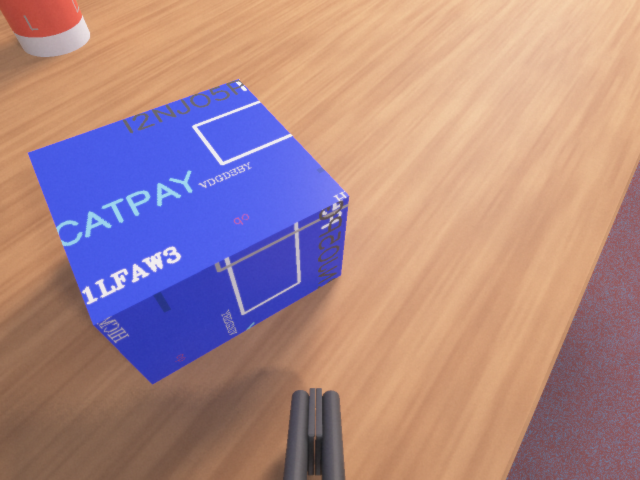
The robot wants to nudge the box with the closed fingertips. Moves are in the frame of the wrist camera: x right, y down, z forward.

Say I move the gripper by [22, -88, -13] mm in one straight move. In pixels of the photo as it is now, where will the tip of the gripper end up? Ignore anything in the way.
[378, 169]

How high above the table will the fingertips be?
75 mm

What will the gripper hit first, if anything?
Nothing
